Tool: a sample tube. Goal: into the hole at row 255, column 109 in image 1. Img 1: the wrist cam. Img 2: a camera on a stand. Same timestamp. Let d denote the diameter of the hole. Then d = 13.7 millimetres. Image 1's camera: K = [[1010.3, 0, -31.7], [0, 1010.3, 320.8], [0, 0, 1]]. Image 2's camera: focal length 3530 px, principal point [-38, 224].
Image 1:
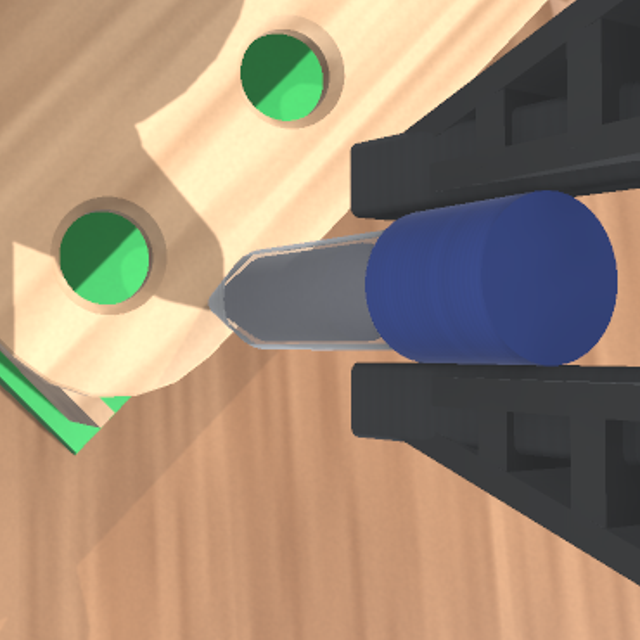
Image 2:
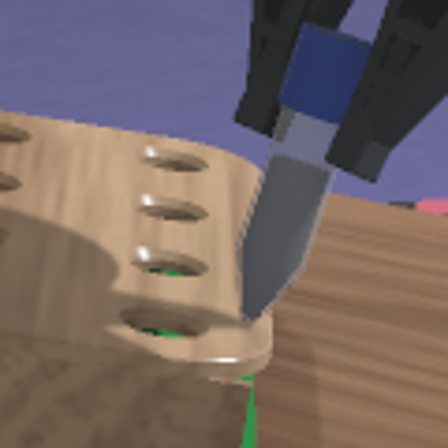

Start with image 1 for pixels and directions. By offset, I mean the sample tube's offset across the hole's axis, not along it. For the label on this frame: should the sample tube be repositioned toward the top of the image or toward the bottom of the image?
Top
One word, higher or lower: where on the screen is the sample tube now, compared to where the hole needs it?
lower
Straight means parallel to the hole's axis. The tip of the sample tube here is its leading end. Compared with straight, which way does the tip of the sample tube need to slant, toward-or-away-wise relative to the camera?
Away from the camera
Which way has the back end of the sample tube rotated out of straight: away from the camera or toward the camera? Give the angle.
Away from the camera, 10°
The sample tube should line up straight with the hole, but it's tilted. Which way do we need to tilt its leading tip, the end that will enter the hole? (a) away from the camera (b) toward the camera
a
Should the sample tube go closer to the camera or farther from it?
Closer
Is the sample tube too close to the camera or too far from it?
Too far
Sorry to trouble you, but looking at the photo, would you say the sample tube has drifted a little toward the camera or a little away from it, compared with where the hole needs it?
away
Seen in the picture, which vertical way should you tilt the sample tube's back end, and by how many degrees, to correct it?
Up, 5°
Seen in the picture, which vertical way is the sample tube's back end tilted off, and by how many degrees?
Down, 5°
